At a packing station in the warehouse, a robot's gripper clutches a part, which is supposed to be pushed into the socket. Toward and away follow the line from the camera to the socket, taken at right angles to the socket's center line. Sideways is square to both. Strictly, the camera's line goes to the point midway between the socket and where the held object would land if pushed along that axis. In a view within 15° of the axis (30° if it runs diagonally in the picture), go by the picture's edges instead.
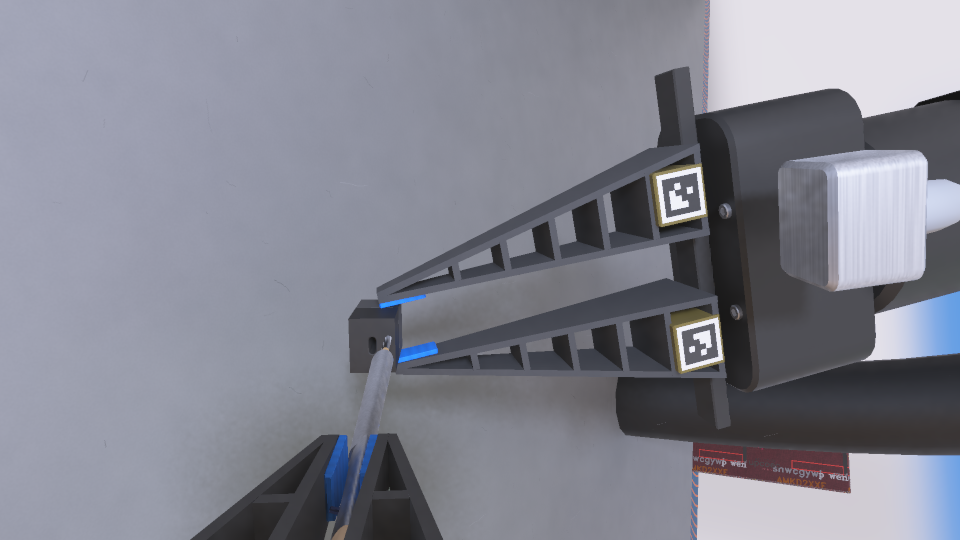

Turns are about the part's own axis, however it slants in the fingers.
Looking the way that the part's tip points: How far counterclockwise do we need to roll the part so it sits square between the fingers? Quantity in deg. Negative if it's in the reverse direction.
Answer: +20.1
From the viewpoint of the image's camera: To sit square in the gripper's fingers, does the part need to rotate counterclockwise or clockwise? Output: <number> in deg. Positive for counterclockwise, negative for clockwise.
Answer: +20.1
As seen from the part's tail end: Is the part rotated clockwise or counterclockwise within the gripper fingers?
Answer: Clockwise
